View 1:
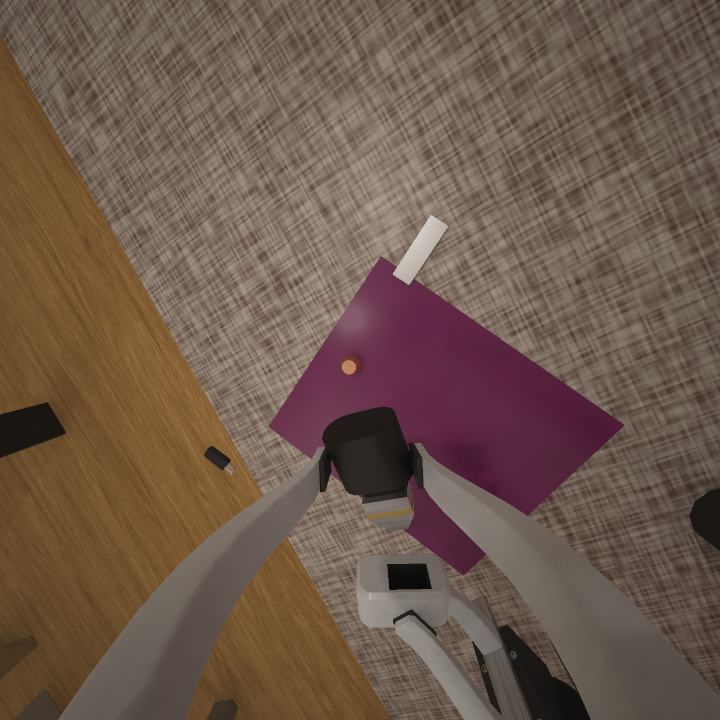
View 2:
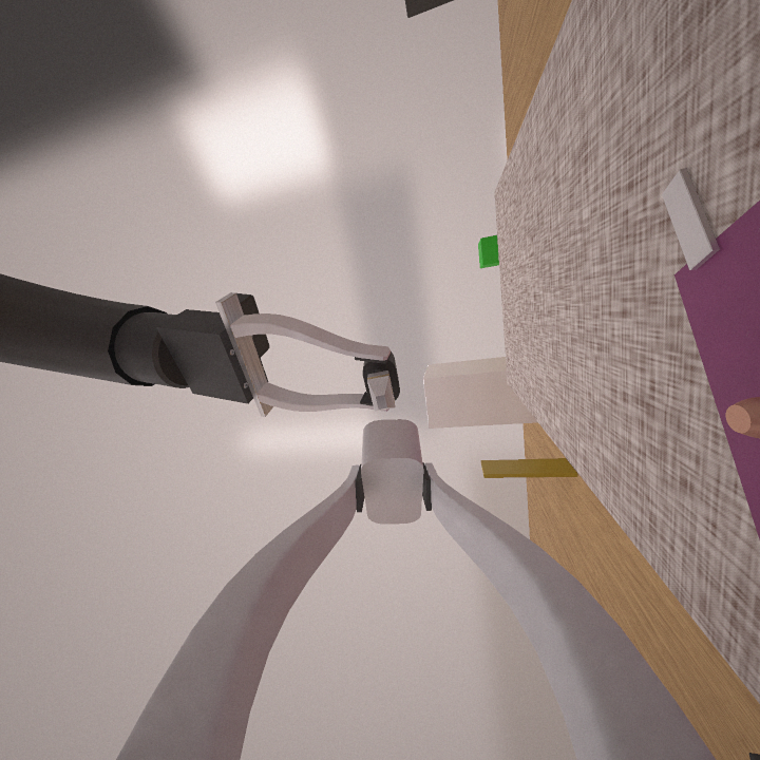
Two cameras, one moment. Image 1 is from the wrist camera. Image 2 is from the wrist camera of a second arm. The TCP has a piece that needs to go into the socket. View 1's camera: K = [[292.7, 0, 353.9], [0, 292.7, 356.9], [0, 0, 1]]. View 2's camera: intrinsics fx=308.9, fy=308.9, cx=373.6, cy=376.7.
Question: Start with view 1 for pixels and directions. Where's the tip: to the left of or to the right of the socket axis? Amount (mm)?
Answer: 4.6 mm left

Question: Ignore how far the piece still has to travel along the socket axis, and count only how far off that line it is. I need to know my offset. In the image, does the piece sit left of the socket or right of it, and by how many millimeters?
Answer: Left of it, 4.6 mm

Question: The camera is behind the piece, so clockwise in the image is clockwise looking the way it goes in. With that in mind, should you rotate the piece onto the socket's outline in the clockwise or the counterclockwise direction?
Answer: Rotate it in the counterclockwise direction.

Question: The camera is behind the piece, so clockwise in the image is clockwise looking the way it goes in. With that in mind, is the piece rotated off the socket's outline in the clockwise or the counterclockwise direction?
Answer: It's rotated off in the clockwise direction.

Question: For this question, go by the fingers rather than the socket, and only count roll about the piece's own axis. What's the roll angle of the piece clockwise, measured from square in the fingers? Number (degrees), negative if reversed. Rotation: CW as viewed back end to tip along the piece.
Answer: 9

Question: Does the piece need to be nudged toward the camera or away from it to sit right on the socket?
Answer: Away from it

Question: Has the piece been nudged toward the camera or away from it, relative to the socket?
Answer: Toward it

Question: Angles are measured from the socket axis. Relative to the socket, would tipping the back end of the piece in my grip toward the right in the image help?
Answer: Yes

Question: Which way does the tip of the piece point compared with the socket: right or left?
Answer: Right
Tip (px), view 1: (399, 524)
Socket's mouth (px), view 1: (408, 576)
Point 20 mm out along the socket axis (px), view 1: (408, 549)
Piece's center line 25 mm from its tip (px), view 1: (384, 488)
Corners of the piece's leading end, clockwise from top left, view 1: (391, 521), (407, 519), (408, 528), (390, 530)
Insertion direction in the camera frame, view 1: [0.06, 0.96, 0.29]
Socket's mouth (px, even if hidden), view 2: (386, 447)
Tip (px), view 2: (381, 402)
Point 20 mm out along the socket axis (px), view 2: (385, 419)
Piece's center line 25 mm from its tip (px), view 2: (381, 387)
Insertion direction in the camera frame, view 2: [-0.01, 0.61, -0.79]
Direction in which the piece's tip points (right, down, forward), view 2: [-0.02, 0.35, -0.94]
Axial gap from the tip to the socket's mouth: 40.0 mm
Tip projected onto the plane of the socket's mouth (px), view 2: (382, 454)
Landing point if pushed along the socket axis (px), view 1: (400, 580)
